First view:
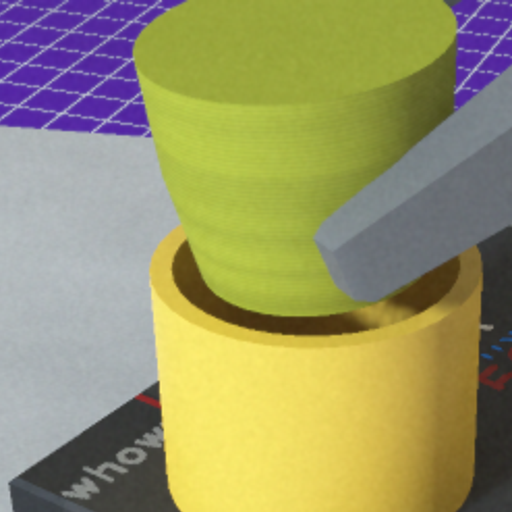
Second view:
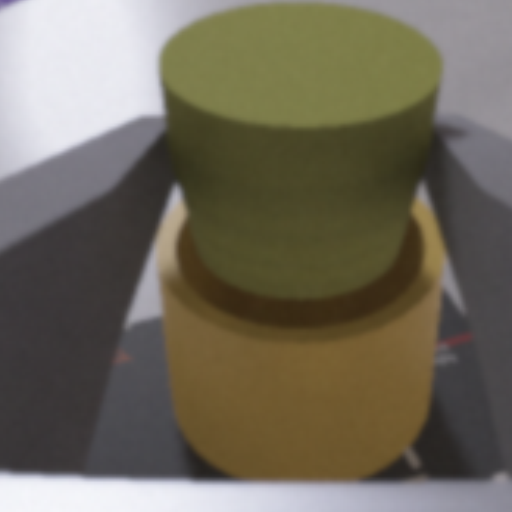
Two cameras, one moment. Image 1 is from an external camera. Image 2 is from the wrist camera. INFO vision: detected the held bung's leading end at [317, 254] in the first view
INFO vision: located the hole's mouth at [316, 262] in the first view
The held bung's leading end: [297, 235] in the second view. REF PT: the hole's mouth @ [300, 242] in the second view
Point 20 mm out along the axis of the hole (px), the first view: [312, 105]
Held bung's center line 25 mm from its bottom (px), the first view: [297, 56]
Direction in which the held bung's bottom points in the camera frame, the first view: [0.07, 0.79, 0.61]
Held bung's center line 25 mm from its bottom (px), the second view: [300, 74]
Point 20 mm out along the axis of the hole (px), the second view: [299, 122]
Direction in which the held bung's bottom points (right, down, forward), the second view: [-0.01, 0.85, 0.52]
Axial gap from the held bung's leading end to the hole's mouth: 1 mm
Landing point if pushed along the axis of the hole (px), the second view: [297, 242]
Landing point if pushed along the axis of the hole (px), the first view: [317, 263]
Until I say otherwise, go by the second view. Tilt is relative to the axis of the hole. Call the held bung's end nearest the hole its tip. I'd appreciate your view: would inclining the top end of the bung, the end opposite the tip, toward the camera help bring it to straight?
Yes
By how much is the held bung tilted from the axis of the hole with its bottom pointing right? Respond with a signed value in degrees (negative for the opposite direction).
-1
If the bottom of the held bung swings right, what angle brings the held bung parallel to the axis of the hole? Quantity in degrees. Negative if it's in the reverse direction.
+1
